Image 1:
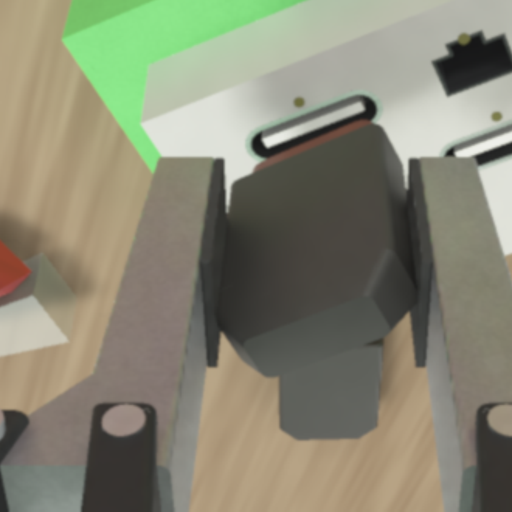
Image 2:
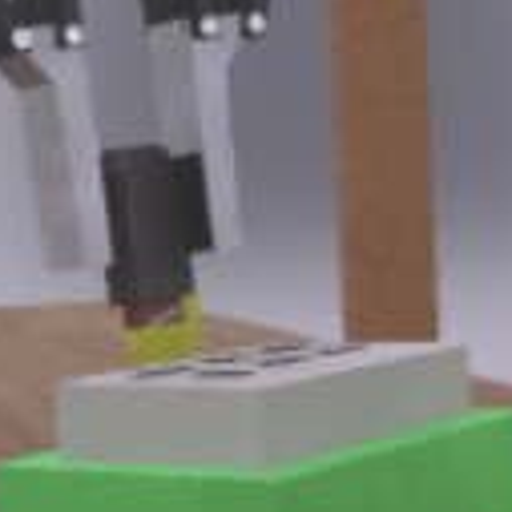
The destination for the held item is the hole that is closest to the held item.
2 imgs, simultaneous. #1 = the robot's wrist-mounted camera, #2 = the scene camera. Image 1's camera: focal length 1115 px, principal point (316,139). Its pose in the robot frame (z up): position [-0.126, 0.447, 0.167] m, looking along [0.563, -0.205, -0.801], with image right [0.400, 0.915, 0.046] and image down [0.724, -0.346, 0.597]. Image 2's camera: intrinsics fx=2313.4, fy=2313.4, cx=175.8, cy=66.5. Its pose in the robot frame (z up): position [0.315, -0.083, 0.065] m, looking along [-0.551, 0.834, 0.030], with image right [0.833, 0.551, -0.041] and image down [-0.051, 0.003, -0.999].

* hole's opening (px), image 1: (313,127)
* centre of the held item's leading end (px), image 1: (316,155)
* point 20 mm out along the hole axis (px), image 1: (318,198)
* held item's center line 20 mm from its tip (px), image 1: (316,225)
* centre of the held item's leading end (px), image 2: (156,325)
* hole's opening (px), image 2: (163,372)
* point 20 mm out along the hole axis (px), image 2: (160,293)
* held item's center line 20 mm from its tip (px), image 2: (146,247)
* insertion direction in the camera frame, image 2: [0.04, 1.00, -0.03]
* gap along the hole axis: 11.8 mm
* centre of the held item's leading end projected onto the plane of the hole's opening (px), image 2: (158,371)
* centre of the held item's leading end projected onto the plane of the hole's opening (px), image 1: (313,115)
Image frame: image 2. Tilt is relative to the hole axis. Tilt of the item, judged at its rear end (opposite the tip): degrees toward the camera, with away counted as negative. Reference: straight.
-3°
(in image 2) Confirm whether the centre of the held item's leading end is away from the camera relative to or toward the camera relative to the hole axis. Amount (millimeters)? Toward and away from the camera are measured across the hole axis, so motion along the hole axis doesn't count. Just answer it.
away, 2.2 mm
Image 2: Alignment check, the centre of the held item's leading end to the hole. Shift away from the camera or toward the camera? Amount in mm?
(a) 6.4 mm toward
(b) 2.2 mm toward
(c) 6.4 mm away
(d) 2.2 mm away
b
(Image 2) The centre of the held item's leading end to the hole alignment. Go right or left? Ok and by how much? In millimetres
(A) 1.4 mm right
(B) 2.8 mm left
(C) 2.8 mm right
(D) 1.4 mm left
A
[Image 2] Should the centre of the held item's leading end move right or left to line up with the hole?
right
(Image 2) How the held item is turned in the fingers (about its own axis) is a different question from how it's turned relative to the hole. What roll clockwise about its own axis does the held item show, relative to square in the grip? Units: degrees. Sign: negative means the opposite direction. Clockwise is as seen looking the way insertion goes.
-26
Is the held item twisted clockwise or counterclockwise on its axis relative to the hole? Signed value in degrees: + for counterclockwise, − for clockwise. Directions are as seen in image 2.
2
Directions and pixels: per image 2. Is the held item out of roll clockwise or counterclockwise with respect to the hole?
counterclockwise
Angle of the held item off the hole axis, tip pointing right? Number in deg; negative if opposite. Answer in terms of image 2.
5
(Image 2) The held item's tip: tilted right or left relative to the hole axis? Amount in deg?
right, 5°
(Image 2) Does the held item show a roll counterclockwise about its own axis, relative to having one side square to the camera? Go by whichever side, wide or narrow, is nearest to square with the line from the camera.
no
